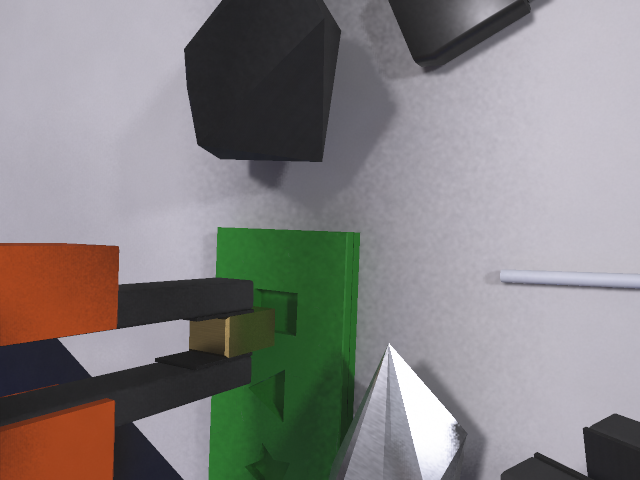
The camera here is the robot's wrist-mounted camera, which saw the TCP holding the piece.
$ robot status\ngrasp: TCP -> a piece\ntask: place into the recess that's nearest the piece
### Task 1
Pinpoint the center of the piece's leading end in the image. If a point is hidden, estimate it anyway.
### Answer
(256, 324)
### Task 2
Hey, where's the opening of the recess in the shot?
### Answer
(274, 311)
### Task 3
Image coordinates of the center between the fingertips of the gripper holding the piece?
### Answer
(233, 329)
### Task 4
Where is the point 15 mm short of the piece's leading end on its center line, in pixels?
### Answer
(227, 330)
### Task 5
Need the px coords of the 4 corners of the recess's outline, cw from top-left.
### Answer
(254, 288), (297, 293), (296, 336), (253, 329)
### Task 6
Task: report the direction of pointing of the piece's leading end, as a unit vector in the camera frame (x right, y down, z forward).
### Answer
[0.54, 0.00, 0.84]
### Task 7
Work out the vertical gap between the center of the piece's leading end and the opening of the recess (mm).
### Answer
4.4
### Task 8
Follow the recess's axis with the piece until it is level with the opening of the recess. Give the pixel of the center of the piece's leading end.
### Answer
(264, 322)
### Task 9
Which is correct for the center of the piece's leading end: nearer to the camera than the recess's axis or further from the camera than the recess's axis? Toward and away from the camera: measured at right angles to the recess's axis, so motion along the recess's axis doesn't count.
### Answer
Further
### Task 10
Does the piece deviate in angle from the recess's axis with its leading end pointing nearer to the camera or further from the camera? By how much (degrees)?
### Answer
0°
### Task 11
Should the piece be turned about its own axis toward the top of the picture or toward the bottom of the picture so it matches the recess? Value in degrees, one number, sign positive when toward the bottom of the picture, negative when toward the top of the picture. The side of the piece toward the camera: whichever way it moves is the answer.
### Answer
1
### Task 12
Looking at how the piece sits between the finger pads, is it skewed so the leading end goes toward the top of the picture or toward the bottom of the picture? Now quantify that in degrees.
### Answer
1° up
